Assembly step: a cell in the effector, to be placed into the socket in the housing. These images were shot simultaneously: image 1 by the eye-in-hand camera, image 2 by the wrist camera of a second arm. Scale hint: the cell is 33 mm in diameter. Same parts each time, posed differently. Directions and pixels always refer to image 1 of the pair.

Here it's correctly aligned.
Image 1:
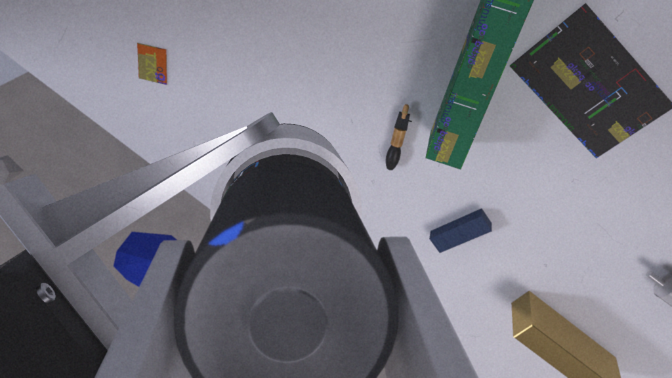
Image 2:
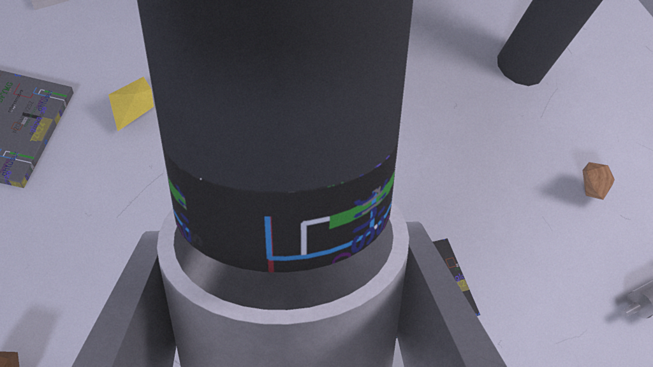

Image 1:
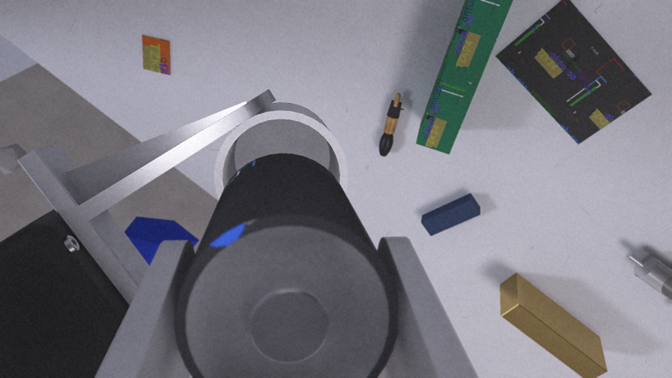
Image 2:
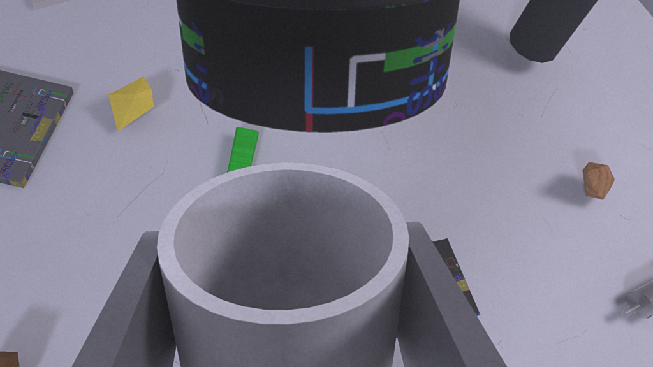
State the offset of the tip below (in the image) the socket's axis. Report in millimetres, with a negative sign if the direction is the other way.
+5.2

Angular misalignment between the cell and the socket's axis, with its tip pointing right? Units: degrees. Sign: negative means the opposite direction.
-1

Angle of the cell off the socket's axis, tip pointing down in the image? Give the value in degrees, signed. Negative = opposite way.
0
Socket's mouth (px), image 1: (281, 177)

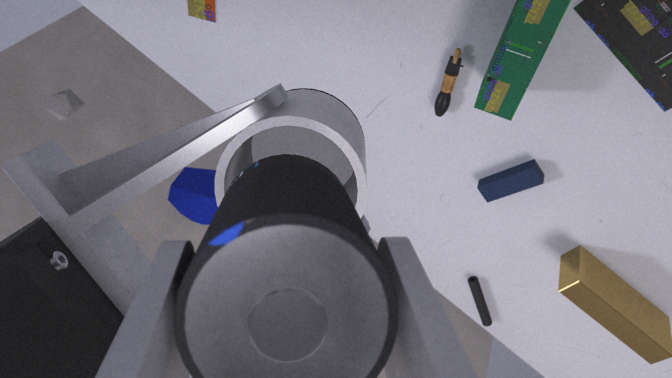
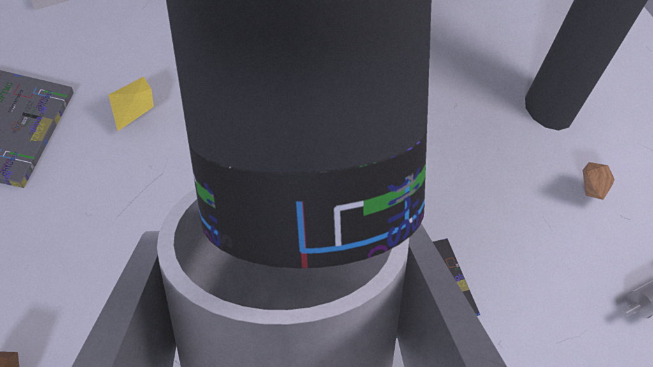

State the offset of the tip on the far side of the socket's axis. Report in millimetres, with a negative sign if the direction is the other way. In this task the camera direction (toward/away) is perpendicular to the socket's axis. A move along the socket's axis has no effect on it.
+5.1

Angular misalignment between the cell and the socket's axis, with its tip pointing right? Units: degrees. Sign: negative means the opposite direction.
-4

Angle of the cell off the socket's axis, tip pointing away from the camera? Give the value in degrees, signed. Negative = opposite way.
+9
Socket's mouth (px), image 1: (290, 191)

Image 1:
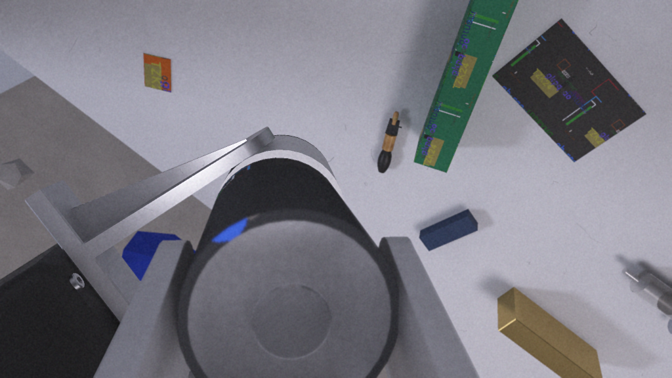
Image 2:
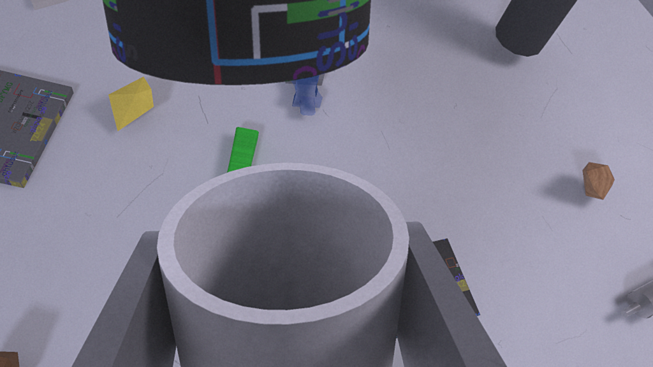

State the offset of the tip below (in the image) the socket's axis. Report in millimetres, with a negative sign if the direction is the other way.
-5.3

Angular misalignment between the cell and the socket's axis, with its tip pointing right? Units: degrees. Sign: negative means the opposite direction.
-3

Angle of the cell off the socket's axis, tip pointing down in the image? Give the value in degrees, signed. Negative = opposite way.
+1
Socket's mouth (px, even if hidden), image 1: (280, 214)

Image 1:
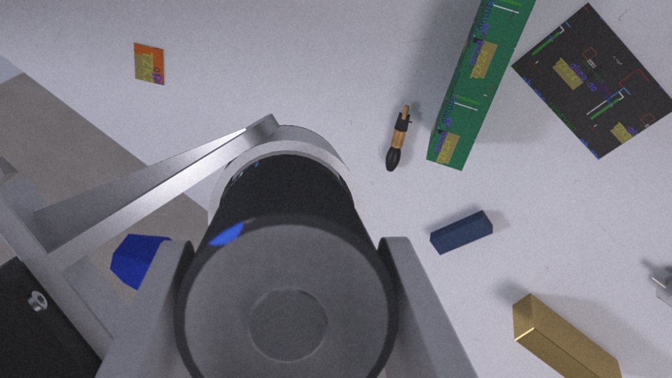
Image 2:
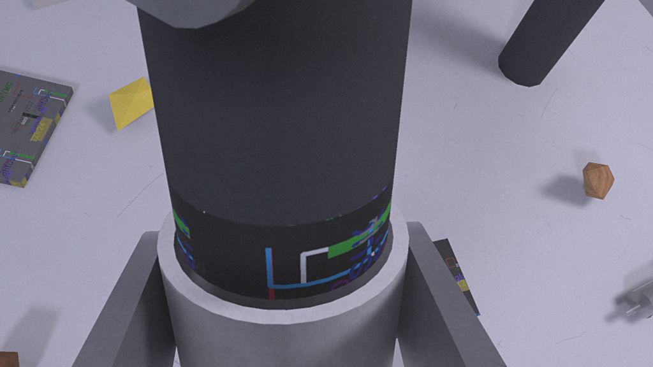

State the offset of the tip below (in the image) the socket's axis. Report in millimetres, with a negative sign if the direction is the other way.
0.0

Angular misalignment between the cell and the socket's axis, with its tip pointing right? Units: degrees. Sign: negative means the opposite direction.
0

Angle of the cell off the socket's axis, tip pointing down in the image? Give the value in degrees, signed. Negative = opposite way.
0
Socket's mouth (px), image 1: (287, 218)

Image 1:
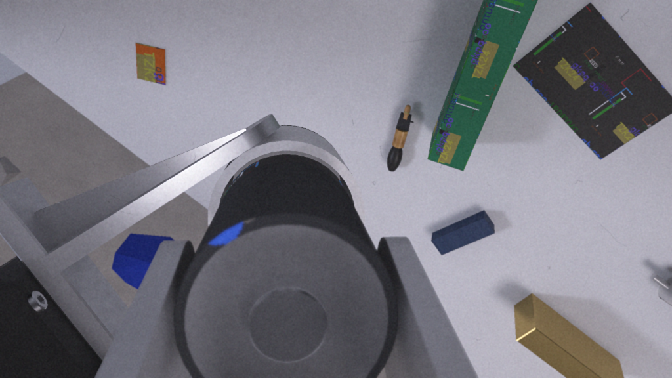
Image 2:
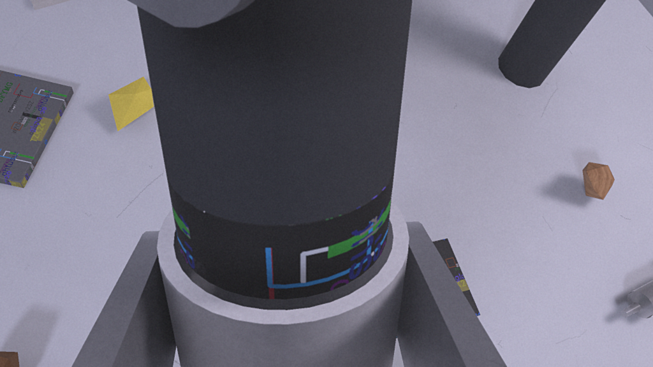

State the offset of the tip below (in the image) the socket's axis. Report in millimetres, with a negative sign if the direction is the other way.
-0.1

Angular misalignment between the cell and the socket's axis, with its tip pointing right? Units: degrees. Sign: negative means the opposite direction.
0

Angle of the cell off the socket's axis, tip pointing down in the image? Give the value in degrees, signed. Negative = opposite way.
0
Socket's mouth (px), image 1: (287, 218)
